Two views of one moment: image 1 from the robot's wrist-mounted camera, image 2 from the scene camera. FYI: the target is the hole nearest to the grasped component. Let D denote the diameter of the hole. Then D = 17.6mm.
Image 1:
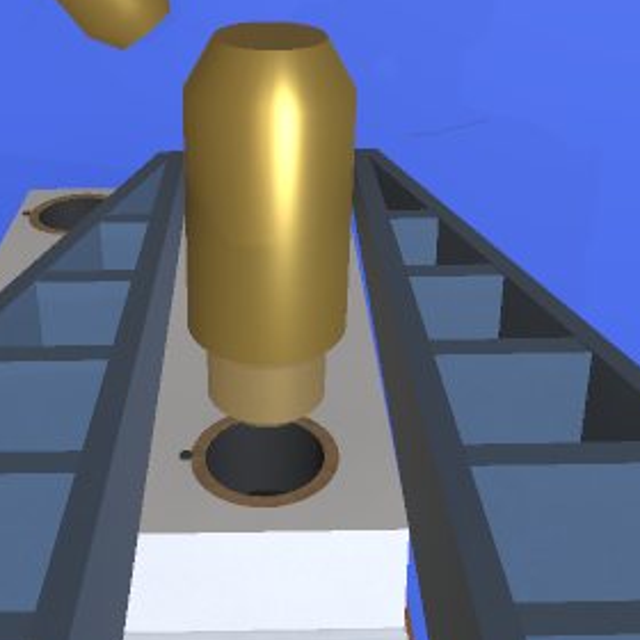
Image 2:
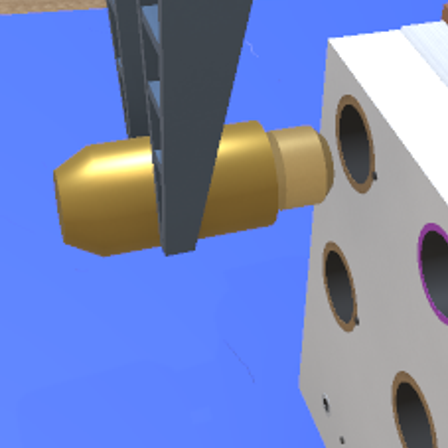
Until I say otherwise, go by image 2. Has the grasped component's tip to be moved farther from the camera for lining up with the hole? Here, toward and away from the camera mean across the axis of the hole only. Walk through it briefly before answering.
Image 2: leading end at (324, 162), hole at (354, 144)
Image 1: leading end at (266, 402), hole at (264, 455)
Let g be the gap along the axis, d the offset away from image 2's camera, and s the offset downward in image 2
s ≈ 2.8 mm
In image 2 it looks 7.1 mm out along the axis: 0.93 g + 0.35 d = 7.1
In image 1 it looks 0.3 mm across the axis (right is positive): 0.78 d - 0.63 s = 0.3
Solving: g = 6.6 mm, d = 2.6 mm
=> No

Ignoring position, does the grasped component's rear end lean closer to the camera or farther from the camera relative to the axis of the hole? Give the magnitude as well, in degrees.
Farther, 1°

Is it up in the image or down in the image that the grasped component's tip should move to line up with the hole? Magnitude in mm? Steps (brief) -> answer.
Leading end at (324, 162), hole at (354, 144)
Gap along the axis ≈ 6.6 mm
Pushed straight in, it lands at (352, 157)
Its miss has a component of 12.6 px down in the image
Scale that way ≈ 4.58 px/mm
Offset = 12.6 / 4.58 = 2.8 mm
=> Up, 2.8 mm

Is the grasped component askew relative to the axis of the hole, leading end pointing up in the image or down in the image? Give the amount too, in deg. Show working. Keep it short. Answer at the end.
Leading end at (324, 162)
50 mm back along its center line: (89, 201)
If it were straight, that would be at (90, 204)
The difference has a component of 2.6 px up in the image
At about 5.01 px/mm, that's 2.6 / 5.01 = 0.5 mm
Its rear end leans asin(0.5 / 50) = 1° that way, so its leading end points down in the image
=> Down, 1°
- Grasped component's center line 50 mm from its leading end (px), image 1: (269, 79)
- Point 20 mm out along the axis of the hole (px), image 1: (262, 339)
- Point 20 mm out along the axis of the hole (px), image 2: (266, 159)
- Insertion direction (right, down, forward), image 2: [0.92, -0.14, 0.38]
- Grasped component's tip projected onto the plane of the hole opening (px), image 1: (266, 438)
